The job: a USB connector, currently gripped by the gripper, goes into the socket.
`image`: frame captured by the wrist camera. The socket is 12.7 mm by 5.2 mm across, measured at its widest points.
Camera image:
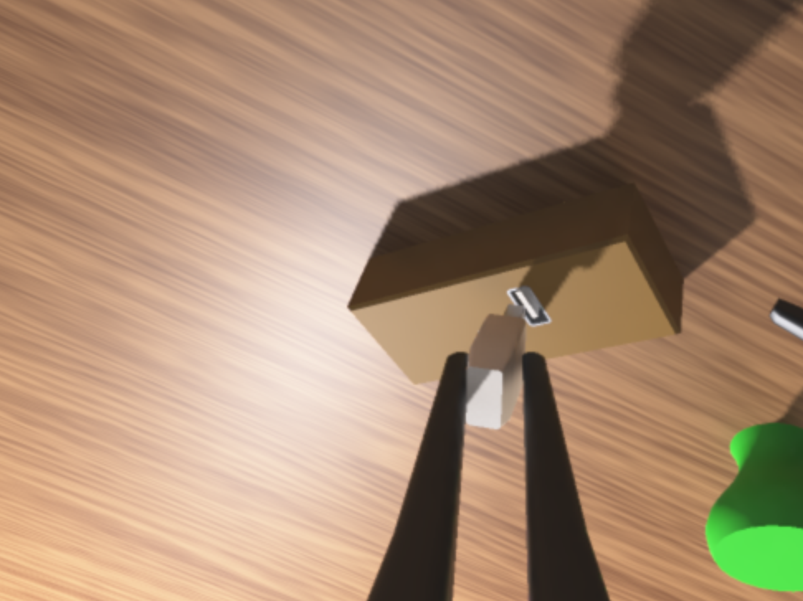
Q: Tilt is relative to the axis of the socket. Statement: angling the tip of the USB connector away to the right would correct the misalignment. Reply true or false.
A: false
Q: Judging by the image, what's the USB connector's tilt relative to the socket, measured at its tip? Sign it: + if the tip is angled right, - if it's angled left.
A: 5°
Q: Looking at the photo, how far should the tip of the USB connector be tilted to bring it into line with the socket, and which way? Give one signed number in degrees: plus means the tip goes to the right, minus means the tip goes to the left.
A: -5°
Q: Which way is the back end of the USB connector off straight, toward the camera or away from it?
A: Toward the camera, by 19°.
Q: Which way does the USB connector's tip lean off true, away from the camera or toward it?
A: Away
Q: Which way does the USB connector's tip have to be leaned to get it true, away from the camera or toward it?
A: Toward
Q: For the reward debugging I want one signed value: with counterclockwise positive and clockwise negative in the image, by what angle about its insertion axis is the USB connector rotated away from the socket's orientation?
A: -26°
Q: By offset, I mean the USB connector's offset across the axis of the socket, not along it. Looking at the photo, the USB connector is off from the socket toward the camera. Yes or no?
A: No
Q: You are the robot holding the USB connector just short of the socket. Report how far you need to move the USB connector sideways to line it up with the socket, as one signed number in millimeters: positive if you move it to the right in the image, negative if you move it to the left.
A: +2 mm
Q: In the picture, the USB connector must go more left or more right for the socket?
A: More right
